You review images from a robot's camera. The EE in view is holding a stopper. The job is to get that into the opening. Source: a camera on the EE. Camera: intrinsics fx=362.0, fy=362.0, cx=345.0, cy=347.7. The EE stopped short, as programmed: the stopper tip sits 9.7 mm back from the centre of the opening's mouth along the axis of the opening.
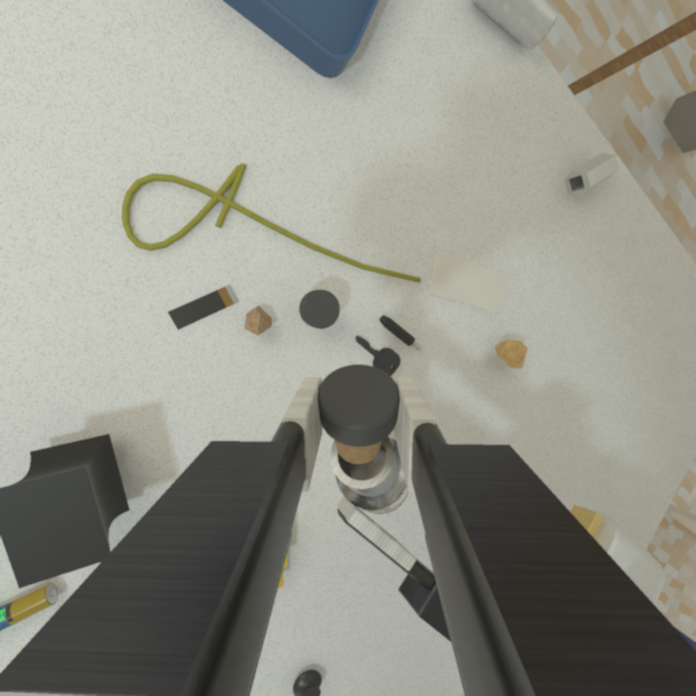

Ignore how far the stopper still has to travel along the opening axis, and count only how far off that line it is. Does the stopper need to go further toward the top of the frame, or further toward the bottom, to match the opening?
Further toward the bottom
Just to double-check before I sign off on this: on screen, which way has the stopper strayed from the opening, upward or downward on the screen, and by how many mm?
Upward, 2.4 mm
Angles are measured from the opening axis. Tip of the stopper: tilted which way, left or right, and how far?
8° to the left
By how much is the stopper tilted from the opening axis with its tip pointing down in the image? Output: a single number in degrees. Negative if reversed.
19
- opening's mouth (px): [361, 454]
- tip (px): [358, 443]
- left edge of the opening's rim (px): [337, 455]
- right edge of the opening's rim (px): [386, 453]
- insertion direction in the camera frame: [0.17, 0.45, 0.87]
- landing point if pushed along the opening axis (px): [361, 448]
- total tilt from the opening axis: 20°
